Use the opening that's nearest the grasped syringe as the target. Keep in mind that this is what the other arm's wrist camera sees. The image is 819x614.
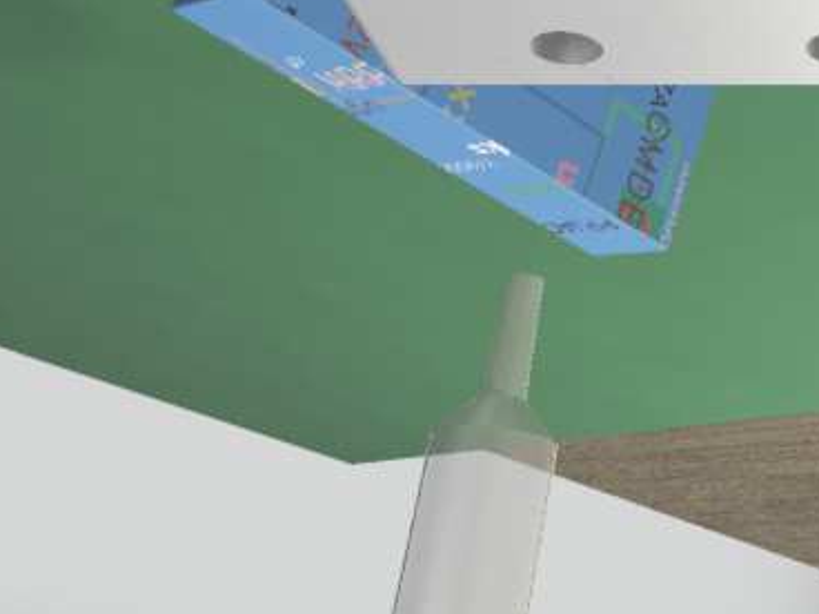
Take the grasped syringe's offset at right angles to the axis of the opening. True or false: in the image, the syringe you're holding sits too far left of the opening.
True

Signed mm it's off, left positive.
0.9 mm

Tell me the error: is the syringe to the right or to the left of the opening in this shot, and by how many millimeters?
To the left, 0.9 millimeters

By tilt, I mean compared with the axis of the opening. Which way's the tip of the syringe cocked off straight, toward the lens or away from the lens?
Toward

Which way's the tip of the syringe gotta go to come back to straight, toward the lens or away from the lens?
Away

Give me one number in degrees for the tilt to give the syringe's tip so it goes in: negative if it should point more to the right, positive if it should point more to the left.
+3°

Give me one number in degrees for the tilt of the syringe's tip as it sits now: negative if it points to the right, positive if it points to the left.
-3°

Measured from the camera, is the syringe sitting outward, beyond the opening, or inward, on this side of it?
Outward

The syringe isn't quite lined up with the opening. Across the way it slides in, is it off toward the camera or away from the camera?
away

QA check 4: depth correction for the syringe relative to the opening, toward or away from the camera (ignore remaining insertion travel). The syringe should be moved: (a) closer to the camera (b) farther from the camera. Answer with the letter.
a
